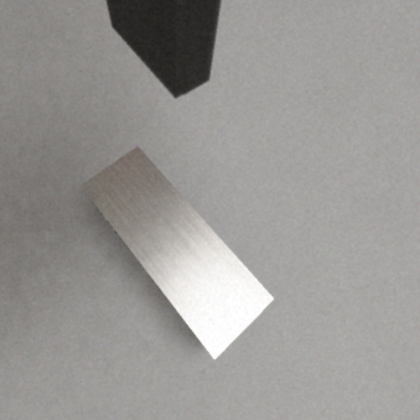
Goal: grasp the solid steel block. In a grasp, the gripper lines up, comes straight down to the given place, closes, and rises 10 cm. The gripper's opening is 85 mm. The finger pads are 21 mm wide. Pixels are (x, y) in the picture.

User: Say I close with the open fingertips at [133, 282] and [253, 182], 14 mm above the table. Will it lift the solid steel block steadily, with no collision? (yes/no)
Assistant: yes
